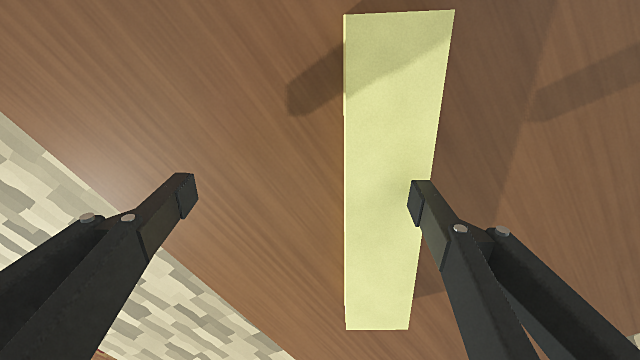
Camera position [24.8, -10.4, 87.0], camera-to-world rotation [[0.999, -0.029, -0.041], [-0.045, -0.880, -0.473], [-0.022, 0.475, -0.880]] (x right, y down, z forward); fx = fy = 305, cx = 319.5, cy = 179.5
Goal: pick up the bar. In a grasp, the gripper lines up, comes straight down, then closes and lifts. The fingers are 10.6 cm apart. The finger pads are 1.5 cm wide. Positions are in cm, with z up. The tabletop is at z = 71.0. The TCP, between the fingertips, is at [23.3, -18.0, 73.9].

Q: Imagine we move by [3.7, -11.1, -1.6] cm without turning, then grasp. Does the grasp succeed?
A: Yes.
